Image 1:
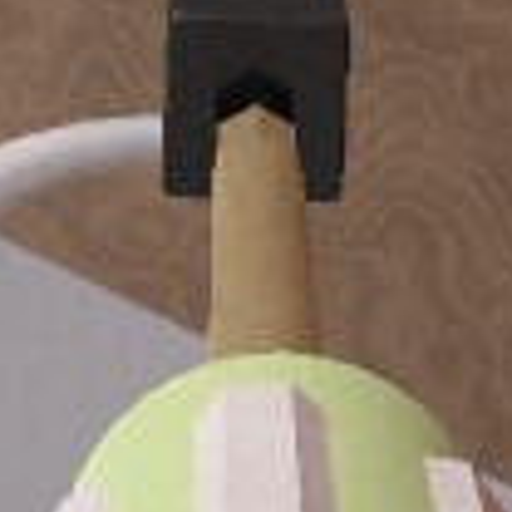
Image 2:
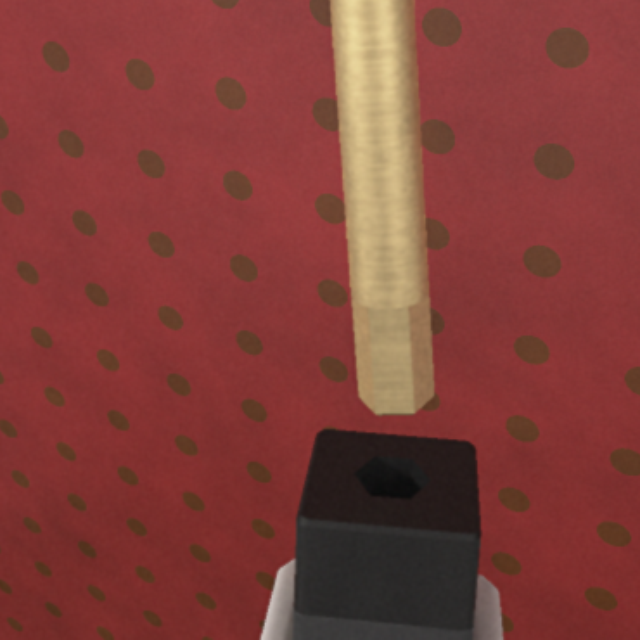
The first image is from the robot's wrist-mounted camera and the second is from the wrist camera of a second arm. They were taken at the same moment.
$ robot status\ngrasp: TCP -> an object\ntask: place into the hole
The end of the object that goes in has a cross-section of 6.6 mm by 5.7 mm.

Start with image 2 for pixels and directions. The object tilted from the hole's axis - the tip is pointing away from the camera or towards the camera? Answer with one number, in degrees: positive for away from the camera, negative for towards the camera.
0

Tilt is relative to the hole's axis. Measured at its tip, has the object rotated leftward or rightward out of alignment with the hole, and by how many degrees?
Rightward, 6°

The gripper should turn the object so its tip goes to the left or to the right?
So the tip goes to the left.
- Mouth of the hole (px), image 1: [255, 110]
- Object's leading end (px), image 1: [255, 145]
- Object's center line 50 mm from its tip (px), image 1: [267, 378]
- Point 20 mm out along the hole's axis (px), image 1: [258, 210]
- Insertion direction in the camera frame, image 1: [0.00, -0.18, 0.98]
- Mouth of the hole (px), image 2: [392, 476]
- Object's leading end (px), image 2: [396, 400]
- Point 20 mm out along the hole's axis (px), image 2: [404, 265]
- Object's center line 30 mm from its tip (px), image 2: [375, 57]
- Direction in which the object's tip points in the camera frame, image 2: [0.06, 0.97, 0.22]
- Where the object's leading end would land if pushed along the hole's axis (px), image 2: [392, 477]
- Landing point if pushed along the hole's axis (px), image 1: [254, 110]
